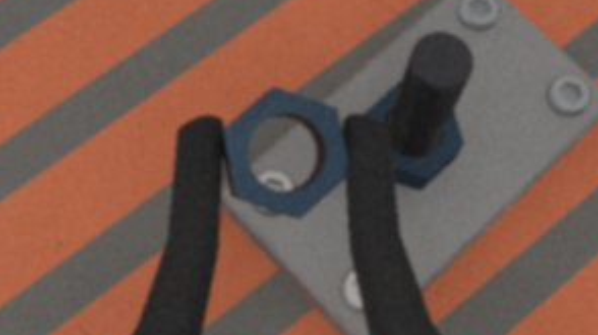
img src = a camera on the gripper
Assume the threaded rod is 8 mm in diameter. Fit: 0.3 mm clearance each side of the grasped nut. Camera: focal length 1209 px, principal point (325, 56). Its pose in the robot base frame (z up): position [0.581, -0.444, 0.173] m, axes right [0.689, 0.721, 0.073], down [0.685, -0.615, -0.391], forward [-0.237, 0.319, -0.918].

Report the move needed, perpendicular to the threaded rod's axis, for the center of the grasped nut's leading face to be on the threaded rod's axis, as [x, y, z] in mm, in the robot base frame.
[4.0, 23.4, 0.0]

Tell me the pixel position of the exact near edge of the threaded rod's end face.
(435, 87)

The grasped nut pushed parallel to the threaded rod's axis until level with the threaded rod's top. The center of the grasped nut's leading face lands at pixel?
(278, 159)

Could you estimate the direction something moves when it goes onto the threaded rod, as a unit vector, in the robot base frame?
[0.00, 0.00, -1.00]

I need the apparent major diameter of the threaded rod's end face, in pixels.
63

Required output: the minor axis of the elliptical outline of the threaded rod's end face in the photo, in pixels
57

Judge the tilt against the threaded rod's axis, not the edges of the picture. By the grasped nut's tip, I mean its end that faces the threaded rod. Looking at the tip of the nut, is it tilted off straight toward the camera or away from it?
Away

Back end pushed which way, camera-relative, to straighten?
Away from the camera.

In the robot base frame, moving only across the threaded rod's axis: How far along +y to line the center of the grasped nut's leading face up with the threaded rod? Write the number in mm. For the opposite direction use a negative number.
23.4

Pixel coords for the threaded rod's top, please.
(442, 59)

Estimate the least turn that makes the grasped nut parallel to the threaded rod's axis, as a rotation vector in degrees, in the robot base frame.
[-8, -16, 0]

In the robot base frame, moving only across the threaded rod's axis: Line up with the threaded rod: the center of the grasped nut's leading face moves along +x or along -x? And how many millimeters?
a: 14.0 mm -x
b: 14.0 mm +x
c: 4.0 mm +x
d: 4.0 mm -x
c

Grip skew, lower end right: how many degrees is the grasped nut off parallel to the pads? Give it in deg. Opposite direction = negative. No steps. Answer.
-7

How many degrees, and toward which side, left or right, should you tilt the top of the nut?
10 degrees, left

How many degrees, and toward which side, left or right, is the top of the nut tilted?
10 degrees, right

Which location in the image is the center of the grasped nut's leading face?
(279, 153)

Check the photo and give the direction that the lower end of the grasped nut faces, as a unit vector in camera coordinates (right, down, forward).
[-0.16, 0.10, 0.98]

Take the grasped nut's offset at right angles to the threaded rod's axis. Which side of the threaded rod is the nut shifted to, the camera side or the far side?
The camera side, 18.1 mm.

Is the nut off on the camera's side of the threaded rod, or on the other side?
the camera's side

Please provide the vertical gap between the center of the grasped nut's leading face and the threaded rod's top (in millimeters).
2.2
